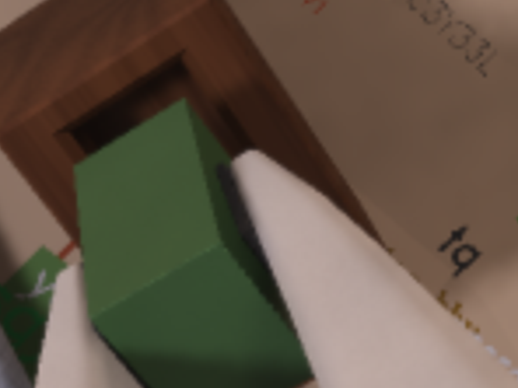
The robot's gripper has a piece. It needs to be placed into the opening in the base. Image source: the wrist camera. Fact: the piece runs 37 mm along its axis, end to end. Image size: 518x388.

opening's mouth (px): (171, 164)
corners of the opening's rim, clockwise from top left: (69, 137), (183, 64), (271, 190), (160, 257)
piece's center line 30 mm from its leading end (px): (200, 312)
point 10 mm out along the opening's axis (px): (180, 192)
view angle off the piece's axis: 32°
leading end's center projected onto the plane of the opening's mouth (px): (165, 162)
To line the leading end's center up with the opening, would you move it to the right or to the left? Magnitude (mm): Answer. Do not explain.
right, 0.8 mm
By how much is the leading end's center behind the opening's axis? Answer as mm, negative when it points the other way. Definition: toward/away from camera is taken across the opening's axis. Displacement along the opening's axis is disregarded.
-0.6
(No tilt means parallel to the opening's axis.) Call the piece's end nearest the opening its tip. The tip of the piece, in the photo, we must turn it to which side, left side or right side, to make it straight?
left
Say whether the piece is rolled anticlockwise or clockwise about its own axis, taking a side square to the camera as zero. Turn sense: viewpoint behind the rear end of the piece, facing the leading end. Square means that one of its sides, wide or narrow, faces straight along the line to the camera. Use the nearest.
anticlockwise
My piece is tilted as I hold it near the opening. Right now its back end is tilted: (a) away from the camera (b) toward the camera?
a
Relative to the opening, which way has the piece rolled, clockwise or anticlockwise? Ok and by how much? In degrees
anticlockwise, 1°
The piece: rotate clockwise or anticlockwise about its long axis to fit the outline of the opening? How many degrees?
clockwise, 1°
